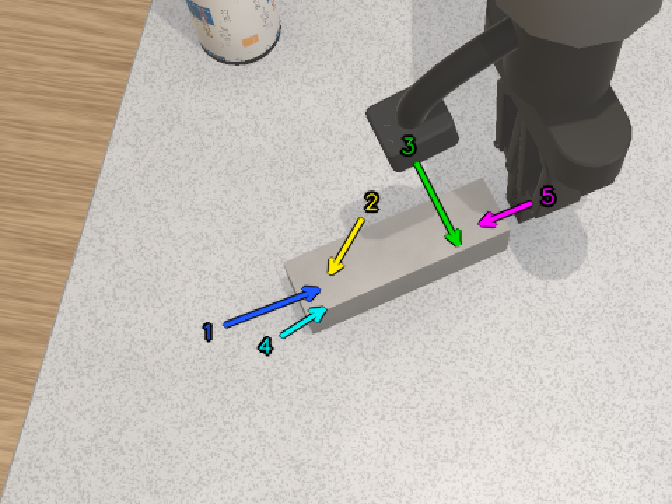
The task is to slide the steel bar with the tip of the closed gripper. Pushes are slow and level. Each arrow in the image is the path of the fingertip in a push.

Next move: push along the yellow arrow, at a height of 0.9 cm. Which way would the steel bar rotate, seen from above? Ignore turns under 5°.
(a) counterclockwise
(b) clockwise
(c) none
a

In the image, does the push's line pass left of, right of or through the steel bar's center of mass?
Left of it

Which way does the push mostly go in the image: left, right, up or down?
down

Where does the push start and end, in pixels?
From (361, 219) to (330, 272)
